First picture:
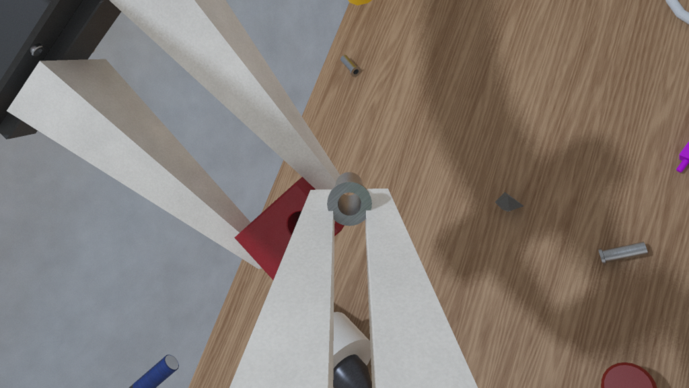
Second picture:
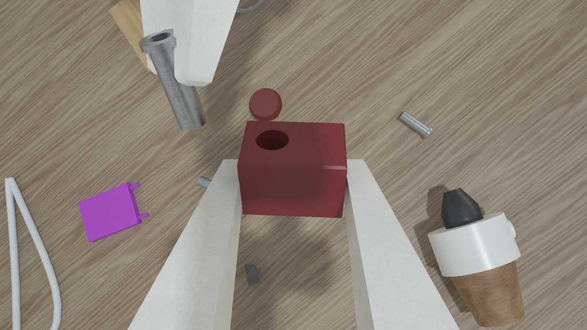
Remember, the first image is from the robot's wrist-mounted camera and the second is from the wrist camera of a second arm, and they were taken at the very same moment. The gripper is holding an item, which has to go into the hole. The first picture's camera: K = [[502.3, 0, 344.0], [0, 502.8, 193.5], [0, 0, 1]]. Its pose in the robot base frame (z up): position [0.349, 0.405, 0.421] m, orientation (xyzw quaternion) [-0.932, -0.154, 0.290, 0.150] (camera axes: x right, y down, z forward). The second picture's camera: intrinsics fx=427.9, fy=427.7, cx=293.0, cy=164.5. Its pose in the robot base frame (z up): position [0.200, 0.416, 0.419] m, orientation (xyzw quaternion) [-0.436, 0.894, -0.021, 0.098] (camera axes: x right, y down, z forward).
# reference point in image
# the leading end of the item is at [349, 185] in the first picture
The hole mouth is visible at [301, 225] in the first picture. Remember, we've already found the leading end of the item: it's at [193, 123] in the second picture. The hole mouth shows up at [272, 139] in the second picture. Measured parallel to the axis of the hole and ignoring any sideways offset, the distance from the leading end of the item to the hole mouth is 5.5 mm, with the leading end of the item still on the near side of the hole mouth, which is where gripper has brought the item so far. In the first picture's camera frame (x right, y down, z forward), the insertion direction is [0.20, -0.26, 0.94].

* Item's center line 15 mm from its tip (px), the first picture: [349, 194]
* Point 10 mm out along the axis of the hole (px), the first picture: [292, 235]
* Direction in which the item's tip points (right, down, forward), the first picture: [0.01, -0.19, 0.98]
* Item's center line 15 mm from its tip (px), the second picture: [176, 79]
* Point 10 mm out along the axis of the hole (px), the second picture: [271, 113]
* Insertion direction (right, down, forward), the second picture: [0.00, 0.75, 0.67]
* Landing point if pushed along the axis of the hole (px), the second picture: [196, 136]
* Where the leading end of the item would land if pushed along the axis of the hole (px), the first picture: [352, 181]

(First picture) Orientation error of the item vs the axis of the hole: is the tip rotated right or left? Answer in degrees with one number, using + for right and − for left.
-11

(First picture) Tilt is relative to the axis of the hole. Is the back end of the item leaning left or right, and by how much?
Right, 11°

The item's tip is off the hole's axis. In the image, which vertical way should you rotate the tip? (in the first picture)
Up

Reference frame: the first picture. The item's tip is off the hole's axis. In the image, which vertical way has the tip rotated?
Down

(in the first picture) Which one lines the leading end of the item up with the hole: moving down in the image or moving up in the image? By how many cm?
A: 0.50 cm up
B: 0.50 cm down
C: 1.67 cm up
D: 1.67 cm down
D

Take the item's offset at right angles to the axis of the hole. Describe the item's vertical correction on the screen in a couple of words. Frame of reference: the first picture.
Move it down

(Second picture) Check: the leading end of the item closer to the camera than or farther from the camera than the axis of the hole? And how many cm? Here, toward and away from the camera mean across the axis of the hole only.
0.53 cm farther

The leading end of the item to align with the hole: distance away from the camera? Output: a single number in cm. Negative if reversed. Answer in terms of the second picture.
-0.53
